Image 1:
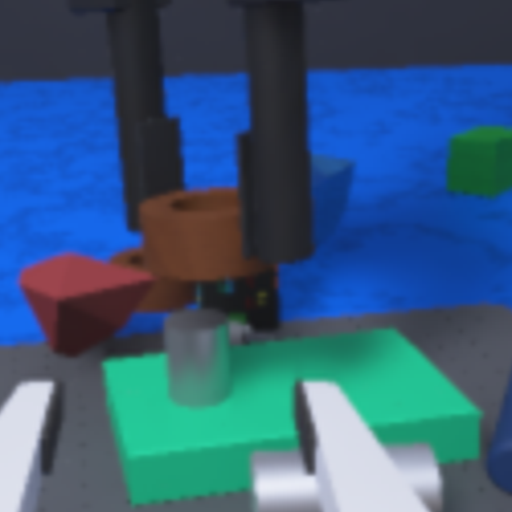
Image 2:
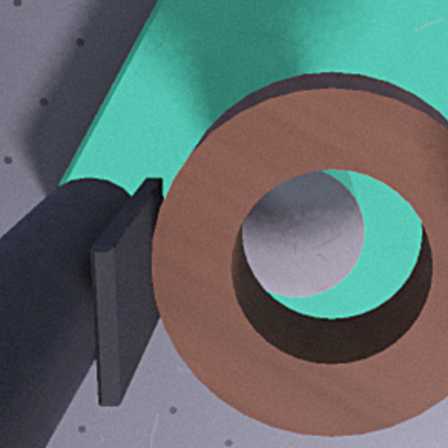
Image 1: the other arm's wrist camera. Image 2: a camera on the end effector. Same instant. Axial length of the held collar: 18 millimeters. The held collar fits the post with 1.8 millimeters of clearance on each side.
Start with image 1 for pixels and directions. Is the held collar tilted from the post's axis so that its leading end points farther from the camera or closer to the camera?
closer
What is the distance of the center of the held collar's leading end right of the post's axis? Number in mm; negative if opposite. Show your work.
Leading end at (214, 260), post at (195, 319)
Gap along the axis ≈ 19.0 mm
Pushed straight on, it lands at (216, 318)
Its miss has a component of 20.5 px right
Scale that way ≈ 3.29 px/mm
Offset = 20.5 / 3.29 = 6.2 mm
So: 6.2
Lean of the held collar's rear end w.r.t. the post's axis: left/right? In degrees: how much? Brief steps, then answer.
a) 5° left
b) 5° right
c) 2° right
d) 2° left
Leading end at (214, 260)
10 mm back along its center line: (211, 227)
If it were straight, that would be at (212, 228)
The difference has a component of 1.0 px left
At about 3.39 px/mm, that's 1.0 / 3.39 = 0.3 mm
Its rear end leans asin(0.3 / 10) = 2° that way, so its leading end points right
So: d
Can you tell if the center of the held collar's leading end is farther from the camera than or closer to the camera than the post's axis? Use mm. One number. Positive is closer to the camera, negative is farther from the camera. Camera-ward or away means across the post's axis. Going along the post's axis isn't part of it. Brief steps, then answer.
Image 1: leading end at (214, 260), post at (195, 319)
Image 2: leading end at (331, 232), post at (297, 232)
Let g be the gap along the axis, d the offset away from image 1's camera, and s the offset to the right in image 1
s ≈ 6.2 mm
In image 1 it looks 17.6 mm out along the axis: 0.93 g + 0.37 d = 17.6
In image 2 it looks 0.4 mm out along the axis: 0.24 g - 0.69 d - 0.68 s = 0.4
Solving: g = 19.0 mm, d = -0.1 mm
So: 0.1
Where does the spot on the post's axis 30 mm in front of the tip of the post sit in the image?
(191, 225)
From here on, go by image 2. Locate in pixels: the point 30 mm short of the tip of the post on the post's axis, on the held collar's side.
(303, 292)
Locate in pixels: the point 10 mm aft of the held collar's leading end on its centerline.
(331, 251)
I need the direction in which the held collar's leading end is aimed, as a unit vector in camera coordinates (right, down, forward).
[0.00, -0.24, 0.97]
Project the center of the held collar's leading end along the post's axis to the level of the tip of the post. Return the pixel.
(325, 201)
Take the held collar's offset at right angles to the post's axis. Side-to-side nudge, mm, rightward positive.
-4.1 mm
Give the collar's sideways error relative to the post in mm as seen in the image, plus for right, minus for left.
+4.1 mm
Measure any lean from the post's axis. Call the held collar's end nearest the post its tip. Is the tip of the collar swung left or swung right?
It's swung right.
